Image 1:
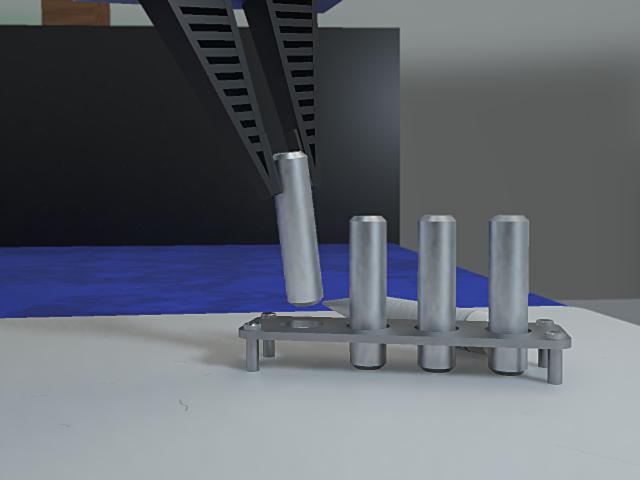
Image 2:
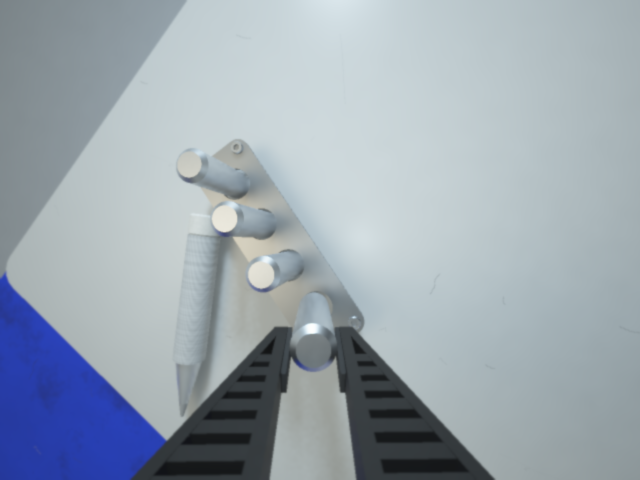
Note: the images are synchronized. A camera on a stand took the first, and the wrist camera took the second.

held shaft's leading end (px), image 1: (306, 302)
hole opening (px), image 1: (302, 323)
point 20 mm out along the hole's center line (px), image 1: (301, 274)
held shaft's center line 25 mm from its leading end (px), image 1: (298, 240)
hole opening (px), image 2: (316, 307)
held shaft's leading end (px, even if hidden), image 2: (313, 306)
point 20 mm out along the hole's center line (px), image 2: (309, 317)
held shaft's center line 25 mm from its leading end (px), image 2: (313, 319)
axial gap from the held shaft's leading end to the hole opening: 8.7 mm
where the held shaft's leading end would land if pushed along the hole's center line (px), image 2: (316, 302)
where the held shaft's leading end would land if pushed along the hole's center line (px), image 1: (306, 324)
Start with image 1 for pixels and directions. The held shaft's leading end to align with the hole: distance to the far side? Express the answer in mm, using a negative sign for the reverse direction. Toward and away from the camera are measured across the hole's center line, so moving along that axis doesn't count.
+1.8
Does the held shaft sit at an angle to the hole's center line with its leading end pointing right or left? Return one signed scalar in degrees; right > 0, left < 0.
+6.3
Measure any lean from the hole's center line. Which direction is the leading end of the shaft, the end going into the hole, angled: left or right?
right
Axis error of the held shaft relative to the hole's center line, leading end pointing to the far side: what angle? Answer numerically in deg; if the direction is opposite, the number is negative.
+6.7
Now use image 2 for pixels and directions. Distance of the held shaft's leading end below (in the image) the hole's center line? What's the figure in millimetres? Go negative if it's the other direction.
-2.4
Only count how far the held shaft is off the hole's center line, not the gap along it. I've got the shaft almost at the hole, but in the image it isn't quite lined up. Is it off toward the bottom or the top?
top
